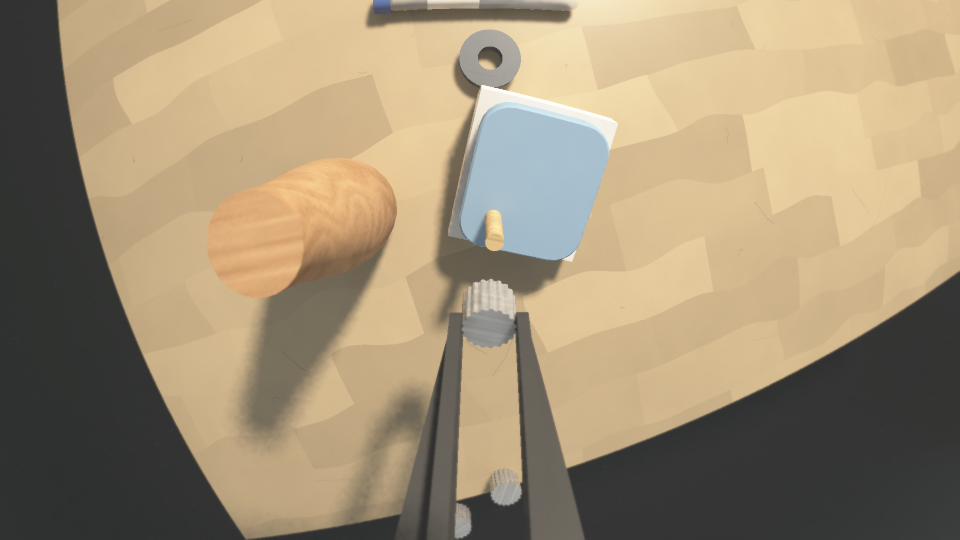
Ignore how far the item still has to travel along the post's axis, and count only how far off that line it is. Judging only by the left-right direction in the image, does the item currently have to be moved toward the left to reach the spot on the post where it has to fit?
No

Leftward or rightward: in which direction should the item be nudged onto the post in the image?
Rightward

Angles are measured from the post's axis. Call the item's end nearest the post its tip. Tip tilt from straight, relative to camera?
9.4° toward the camera.

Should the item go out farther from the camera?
No

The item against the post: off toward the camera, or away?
away

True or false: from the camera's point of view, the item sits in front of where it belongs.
False
